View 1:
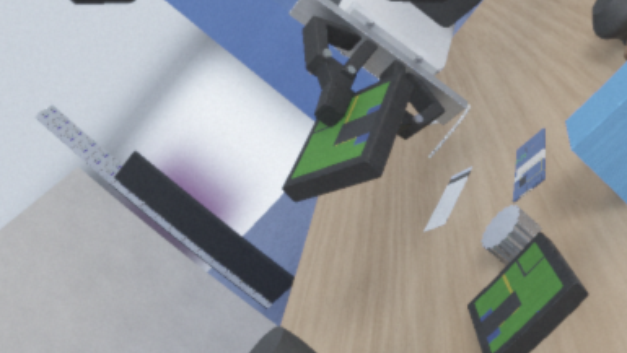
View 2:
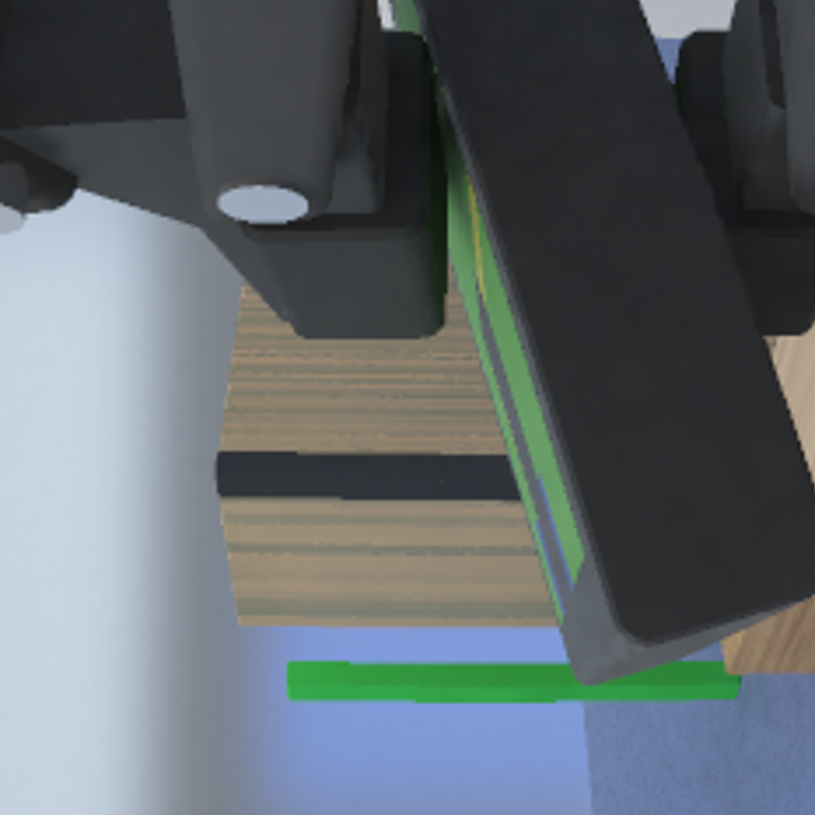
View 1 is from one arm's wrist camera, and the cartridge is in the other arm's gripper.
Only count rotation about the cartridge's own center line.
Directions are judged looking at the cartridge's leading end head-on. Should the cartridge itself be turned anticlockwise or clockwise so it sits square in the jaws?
Anticlockwise
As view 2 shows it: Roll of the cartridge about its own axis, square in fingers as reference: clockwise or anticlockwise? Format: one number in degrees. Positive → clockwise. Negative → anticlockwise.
-16
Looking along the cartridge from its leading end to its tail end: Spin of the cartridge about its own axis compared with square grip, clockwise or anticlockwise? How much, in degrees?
16° clockwise
